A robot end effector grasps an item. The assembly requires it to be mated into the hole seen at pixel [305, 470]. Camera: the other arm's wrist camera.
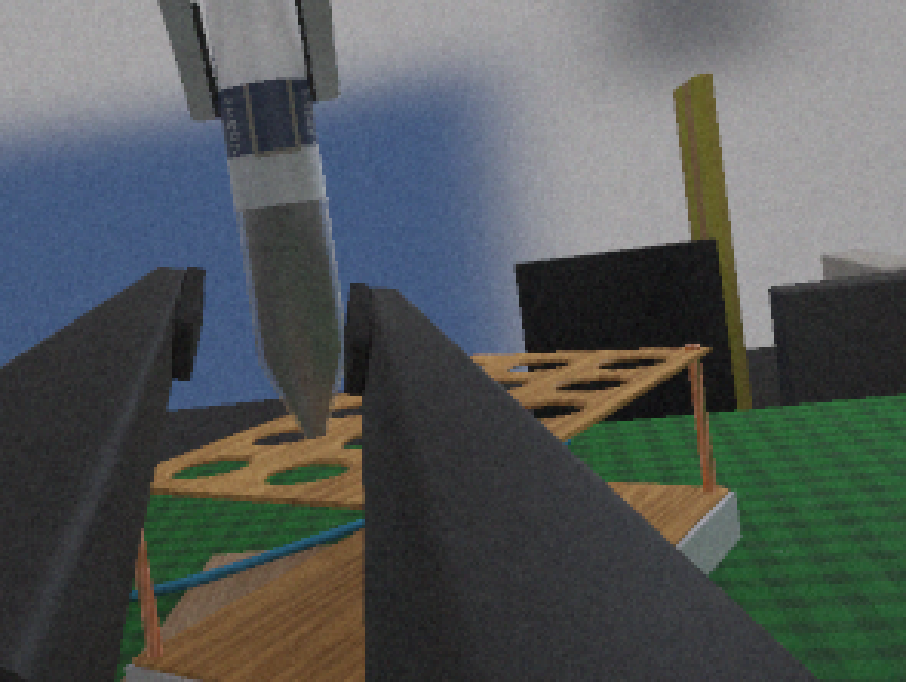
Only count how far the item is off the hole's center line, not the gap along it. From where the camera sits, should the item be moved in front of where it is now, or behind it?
behind
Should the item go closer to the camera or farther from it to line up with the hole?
Farther
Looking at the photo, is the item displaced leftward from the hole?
No
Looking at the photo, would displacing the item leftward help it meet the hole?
Yes
